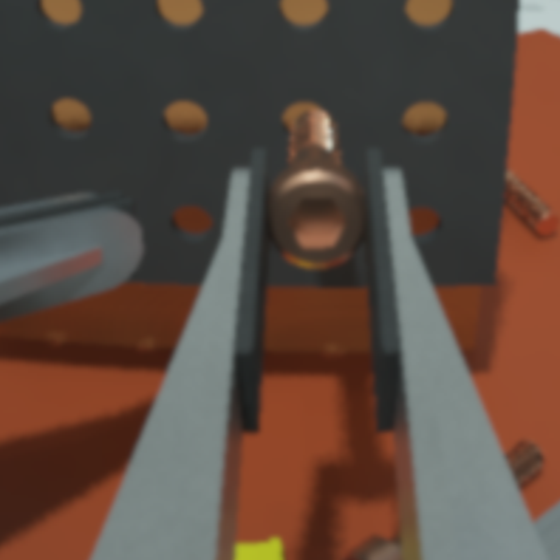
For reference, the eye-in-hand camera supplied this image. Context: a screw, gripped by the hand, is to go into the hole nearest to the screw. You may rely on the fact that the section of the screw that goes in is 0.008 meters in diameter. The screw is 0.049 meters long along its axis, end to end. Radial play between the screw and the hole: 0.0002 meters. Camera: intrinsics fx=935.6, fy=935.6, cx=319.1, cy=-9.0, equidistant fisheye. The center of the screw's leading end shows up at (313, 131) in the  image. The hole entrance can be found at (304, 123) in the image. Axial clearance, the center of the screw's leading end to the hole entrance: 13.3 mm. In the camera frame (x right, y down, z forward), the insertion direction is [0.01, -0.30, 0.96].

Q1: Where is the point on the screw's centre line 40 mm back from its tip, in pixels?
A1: (316, 200)
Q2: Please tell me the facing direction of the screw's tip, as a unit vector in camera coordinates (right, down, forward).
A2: [-0.01, -0.08, 1.00]
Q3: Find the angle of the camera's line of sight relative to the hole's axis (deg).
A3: 25 degrees
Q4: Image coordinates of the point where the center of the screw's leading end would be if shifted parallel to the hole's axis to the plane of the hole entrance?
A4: (315, 100)
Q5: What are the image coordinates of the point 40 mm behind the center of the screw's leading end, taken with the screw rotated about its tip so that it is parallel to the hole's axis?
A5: (308, 260)
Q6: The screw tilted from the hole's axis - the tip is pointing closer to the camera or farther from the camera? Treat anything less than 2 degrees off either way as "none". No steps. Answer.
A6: farther
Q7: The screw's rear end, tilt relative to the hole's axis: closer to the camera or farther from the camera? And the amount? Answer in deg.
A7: closer, 13 degrees
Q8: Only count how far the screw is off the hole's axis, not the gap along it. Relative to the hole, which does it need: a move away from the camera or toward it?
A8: away
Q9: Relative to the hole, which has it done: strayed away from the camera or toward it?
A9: toward
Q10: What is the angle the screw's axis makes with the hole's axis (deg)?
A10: 13 degrees
